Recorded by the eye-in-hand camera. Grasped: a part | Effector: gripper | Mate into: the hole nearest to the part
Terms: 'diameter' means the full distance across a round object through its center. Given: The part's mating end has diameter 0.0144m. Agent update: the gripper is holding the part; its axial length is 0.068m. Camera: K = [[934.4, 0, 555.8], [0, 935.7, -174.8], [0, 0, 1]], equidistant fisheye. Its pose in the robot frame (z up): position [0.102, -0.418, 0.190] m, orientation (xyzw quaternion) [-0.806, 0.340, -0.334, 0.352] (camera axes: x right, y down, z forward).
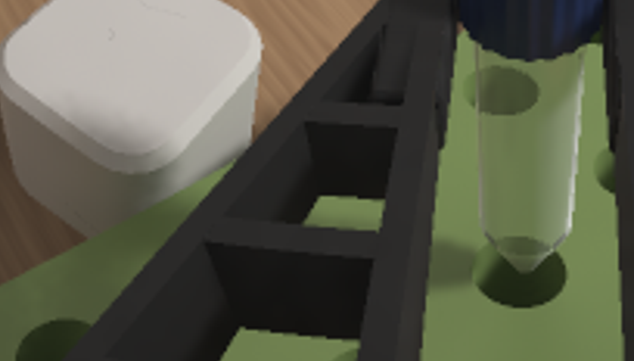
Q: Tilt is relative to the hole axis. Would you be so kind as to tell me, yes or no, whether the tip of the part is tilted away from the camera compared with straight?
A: Yes

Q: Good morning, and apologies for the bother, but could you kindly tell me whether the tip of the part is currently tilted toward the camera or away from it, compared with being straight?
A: Away

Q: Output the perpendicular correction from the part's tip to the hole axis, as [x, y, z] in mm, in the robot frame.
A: [-0.9, 0.3, -0.1]

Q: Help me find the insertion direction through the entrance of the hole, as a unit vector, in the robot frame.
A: [-0.03, -0.26, -0.97]

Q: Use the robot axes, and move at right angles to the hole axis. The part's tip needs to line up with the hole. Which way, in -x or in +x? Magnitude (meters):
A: 0.0009 m -x

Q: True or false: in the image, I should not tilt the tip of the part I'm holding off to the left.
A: False

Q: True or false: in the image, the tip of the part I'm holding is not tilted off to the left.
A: True

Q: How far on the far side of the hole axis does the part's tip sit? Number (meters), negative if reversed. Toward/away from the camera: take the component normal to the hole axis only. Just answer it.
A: 0.0006
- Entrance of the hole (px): (519, 271)
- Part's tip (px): (524, 263)
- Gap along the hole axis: 0.0014 m
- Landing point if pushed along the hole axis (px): (524, 268)
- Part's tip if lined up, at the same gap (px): (519, 266)
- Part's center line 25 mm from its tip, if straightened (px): (538, 159)
